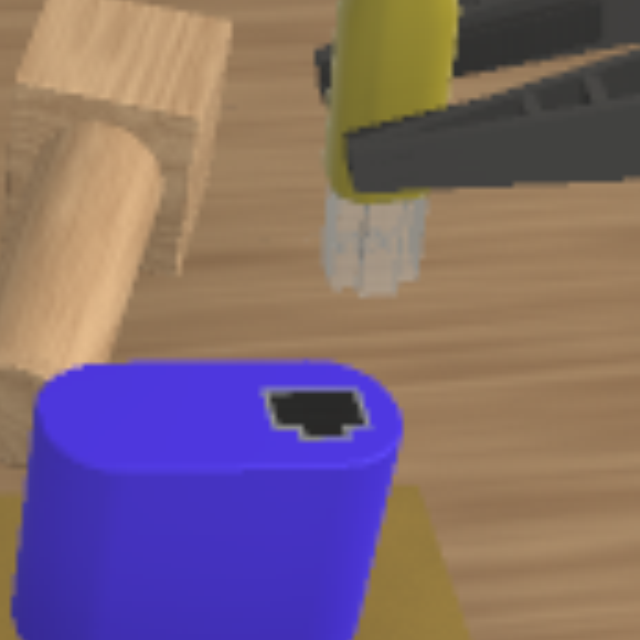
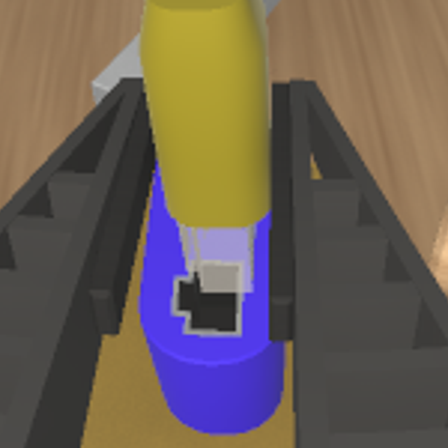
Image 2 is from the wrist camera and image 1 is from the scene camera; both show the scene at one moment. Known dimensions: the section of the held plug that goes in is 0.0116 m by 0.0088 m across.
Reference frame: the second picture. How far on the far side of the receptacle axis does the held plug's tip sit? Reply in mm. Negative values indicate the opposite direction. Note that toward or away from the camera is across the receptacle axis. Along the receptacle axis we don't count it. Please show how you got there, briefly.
The second picture: lower end at [229, 259], receptacle at [214, 297]
The first picture: lower end at [369, 270], receptacle at [316, 409]
Let g be the gap along the axis, d the offset away from the second picture's camera, and s the offset to the right in the second picture
s ≈ 2.7 mm
In the second picture it looks 5.0 mm out along the axis: 0.47 g + 0.88 d - 0.02 s = 5.0
In the first picture it looks 18.7 mm out along the axis: 0.8 g - 0.26 d + 0.53 s = 18.7
Solving: g = 20.0 mm, d = -4.9 mm
=> -4.9
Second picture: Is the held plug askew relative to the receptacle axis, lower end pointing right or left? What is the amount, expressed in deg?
right, 1°
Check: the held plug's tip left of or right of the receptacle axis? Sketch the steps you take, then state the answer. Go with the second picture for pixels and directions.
Lower end at [229, 259], receptacle at [214, 297]
Gap along the axis ≈ 19.9 mm
Pushed straight in, it lands at [234, 322]
Its miss has a component of 17.3 px right
Scale that way ≈ 6.44 px/mm
Offset = 17.3 / 6.44 = 2.7 mm
=> right
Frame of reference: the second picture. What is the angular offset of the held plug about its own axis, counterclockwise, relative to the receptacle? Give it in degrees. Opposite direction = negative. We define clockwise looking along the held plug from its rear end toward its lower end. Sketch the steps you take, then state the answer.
Across its lower end, its midline runs from [196, 258] to [262, 258]
Matched to the receptacle, that would run from [196, 258] to [262, 258]
So it's rolled about 0°
=> 0
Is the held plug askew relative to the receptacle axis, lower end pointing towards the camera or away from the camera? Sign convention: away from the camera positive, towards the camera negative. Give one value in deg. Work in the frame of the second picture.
-6
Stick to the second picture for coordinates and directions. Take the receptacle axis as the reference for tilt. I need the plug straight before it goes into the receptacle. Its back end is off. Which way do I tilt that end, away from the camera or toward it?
Toward the camera.
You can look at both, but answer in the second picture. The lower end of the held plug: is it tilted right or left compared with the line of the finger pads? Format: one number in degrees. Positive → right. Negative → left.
+2
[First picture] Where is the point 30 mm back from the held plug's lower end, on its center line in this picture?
[391, 72]
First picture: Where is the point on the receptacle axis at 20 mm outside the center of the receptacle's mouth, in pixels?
[341, 285]
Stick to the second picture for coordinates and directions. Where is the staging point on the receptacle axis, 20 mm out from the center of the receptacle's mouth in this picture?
[206, 231]
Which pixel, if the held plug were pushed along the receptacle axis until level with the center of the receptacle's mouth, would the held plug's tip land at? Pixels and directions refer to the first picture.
[342, 393]
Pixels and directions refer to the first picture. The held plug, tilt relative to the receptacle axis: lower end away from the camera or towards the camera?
away
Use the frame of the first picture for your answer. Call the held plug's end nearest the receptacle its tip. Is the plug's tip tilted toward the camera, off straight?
No.
